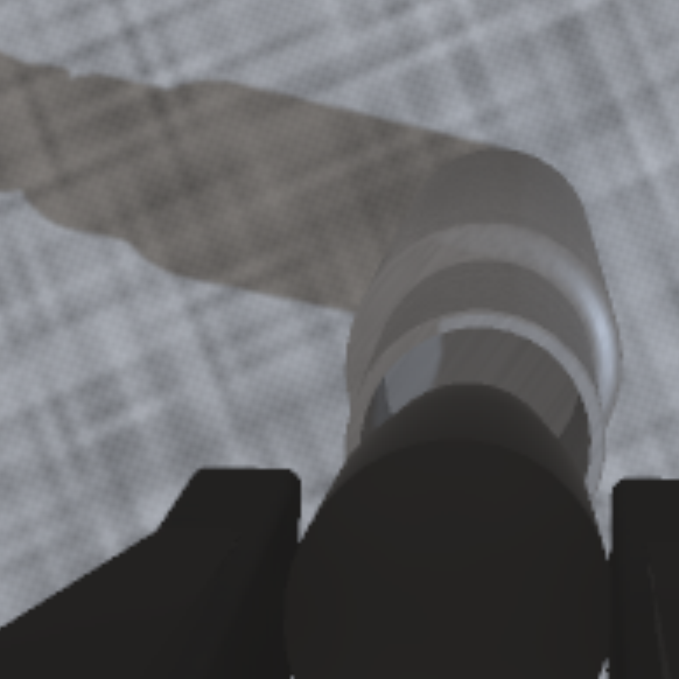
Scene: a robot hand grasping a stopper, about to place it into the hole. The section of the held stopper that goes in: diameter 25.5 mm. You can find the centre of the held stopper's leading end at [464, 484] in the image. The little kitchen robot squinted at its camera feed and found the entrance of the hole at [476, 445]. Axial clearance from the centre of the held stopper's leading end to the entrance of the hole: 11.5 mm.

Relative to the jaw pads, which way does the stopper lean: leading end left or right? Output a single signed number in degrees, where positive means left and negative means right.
2.2
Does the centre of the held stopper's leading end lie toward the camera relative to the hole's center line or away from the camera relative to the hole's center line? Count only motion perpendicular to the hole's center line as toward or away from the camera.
toward
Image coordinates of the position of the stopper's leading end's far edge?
[453, 588]
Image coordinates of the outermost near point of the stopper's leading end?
[476, 383]
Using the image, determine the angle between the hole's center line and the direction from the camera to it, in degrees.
22.0°
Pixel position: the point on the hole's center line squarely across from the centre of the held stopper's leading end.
[471, 492]
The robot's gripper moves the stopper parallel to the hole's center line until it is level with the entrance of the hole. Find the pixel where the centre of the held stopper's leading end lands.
[470, 438]
